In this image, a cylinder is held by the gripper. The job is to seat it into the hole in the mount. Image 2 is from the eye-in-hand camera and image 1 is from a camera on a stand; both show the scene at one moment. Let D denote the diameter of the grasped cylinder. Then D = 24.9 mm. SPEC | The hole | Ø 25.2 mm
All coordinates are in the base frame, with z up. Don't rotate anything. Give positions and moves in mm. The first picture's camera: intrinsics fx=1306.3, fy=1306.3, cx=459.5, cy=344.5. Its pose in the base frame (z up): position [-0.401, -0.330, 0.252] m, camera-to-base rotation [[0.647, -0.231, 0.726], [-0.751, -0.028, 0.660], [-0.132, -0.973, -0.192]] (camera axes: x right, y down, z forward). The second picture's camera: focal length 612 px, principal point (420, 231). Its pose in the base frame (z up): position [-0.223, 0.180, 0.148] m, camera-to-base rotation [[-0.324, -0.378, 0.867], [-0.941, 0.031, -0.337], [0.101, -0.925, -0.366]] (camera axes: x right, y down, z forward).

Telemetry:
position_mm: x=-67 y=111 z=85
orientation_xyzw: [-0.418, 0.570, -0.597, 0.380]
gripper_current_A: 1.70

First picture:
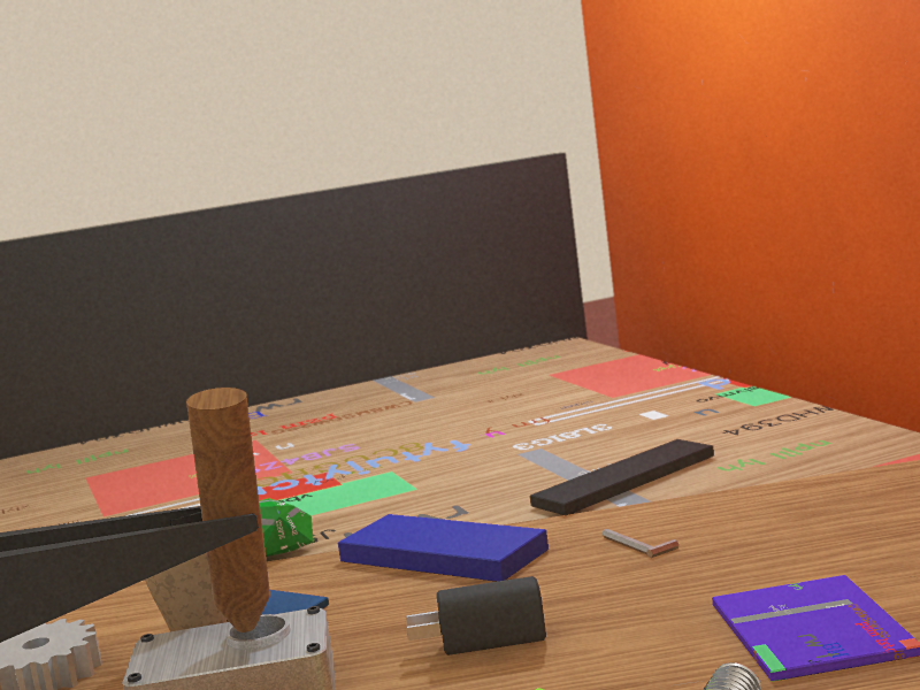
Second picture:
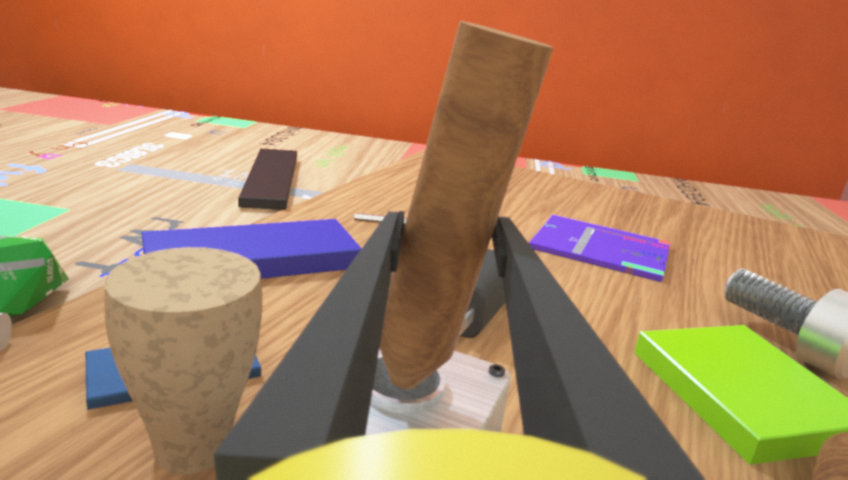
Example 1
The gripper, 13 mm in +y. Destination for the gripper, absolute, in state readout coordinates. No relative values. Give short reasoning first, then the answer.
Now at x=-67 y=111 z=85
Move by x=0 y=13 z=0
x: -67 + 0 = -67
y: 111 + 13 = 124
z: 85 + 0 = 85
So: x=-67 y=124 z=85
